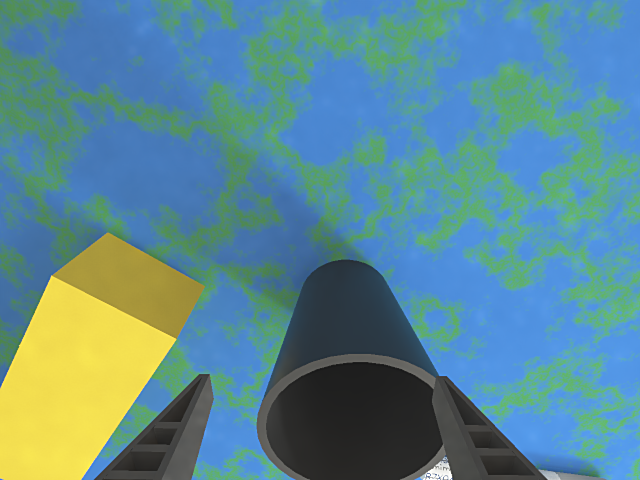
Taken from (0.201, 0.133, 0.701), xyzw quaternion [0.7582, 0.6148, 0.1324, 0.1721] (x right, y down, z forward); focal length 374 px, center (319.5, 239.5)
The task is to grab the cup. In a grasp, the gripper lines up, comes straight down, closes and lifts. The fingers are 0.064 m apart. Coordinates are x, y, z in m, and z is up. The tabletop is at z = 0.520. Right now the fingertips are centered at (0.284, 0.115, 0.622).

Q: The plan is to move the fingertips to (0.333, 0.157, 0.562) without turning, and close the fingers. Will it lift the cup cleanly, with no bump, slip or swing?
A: Yes.

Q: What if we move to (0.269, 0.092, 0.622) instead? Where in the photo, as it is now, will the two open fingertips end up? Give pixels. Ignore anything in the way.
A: (115, 360) and (344, 362)

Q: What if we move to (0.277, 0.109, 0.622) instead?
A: (184, 373) and (410, 375)
